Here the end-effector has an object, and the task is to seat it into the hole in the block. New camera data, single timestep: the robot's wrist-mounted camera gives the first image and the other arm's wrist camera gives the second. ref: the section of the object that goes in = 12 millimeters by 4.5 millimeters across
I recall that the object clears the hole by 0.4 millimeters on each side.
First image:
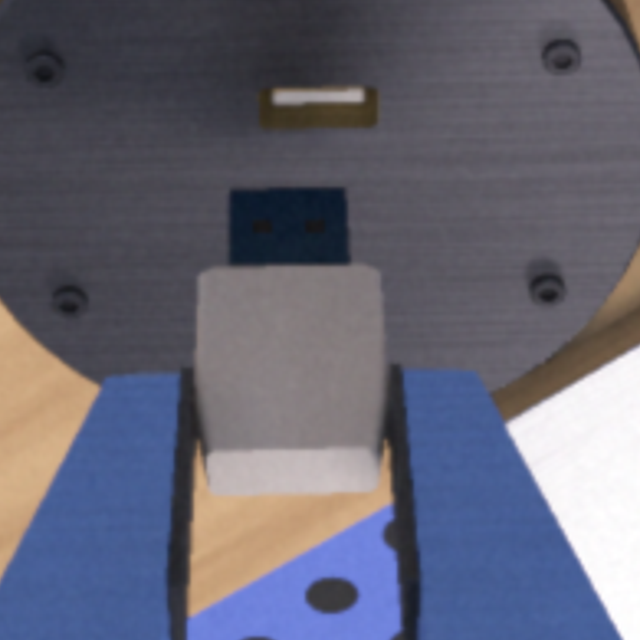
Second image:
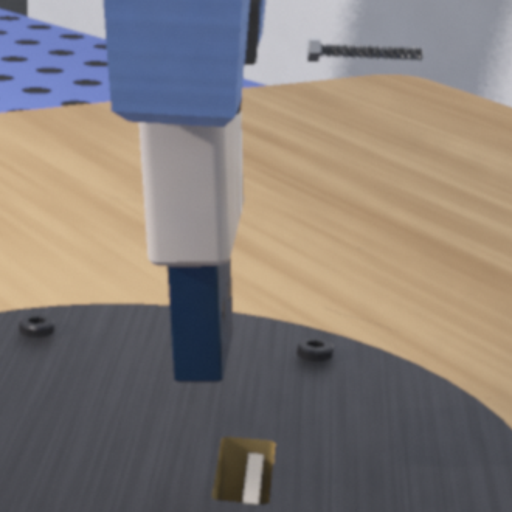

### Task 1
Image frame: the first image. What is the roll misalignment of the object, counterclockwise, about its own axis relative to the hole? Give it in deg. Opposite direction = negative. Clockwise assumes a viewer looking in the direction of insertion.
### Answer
-1
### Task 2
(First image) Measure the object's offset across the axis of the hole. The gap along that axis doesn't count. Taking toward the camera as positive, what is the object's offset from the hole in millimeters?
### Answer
-5 mm
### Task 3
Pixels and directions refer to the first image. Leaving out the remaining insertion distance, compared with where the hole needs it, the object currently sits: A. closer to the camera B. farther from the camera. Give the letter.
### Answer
B
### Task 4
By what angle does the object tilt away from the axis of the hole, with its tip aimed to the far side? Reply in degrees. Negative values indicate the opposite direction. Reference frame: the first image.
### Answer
-6
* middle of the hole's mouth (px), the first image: x=318, y=108
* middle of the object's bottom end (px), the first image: x=287, y=201
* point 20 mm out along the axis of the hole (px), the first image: x=323, y=230
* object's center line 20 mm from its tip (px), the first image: x=290, y=355
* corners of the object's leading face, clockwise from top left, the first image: x=228, y=186, x=346, y=184, x=345, y=216, x=230, y=218
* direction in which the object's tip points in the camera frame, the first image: [-0.03, -0.55, 0.83]
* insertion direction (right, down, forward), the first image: [-0.02, -0.47, 0.88]
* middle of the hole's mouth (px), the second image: x=244, y=469
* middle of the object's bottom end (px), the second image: x=204, y=356
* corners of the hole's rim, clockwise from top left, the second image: x=221, y=436, x=275, y=440, x=269, y=505, x=210, y=499
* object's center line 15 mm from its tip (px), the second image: x=197, y=202
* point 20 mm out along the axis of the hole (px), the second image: x=260, y=270
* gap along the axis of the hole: 10 mm
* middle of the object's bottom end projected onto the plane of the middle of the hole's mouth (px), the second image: x=199, y=447
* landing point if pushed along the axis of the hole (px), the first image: x=287, y=144
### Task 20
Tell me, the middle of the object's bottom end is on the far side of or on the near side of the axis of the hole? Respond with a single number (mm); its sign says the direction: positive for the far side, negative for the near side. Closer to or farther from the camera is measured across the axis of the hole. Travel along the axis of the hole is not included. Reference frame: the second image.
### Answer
4
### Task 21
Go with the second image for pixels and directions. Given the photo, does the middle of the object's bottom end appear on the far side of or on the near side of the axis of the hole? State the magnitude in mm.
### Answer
4 mm to the far side
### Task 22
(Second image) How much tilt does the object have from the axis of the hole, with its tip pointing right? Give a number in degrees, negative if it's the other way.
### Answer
6
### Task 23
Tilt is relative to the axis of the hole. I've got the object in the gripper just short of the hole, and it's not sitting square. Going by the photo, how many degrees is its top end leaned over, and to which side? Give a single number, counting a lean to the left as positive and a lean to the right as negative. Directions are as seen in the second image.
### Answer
6°
